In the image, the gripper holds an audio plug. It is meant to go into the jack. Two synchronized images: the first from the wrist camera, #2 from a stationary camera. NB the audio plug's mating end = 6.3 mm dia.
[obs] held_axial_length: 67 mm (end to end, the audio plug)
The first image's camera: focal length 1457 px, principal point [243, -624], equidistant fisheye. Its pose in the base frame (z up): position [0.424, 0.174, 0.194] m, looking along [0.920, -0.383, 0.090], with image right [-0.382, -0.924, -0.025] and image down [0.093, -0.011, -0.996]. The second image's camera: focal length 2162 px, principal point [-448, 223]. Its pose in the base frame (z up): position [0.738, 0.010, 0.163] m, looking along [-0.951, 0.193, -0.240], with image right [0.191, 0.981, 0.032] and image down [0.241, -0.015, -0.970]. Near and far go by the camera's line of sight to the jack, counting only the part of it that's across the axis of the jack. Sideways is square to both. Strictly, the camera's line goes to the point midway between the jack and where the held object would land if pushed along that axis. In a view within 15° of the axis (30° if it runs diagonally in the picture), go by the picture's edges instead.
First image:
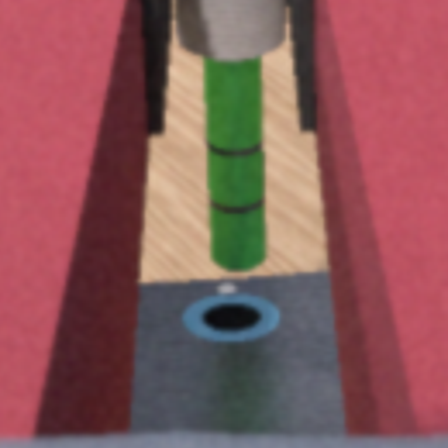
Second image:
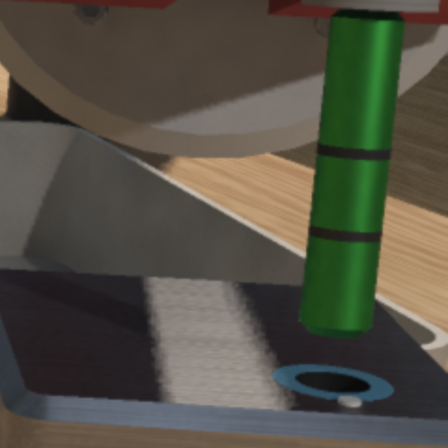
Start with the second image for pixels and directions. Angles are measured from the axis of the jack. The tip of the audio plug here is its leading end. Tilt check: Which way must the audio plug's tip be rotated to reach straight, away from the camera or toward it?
The tip must be rotated 5° away from the camera.
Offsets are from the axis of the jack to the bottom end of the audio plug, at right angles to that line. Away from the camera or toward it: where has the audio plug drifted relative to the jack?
Toward it
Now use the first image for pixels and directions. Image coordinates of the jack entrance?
[231, 317]
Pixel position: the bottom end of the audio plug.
[238, 262]
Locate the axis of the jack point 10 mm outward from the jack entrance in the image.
[229, 244]
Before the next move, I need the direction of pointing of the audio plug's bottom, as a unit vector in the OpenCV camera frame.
[0.02, 1.00, 0.00]
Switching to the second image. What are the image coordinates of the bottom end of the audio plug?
[334, 333]
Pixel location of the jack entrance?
[332, 382]
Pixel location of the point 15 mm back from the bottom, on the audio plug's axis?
[351, 172]
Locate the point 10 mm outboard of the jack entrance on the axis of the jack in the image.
[345, 280]
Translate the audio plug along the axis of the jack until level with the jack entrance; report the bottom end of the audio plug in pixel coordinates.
[326, 392]
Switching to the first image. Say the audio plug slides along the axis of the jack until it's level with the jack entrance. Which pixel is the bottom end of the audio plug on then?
[240, 303]
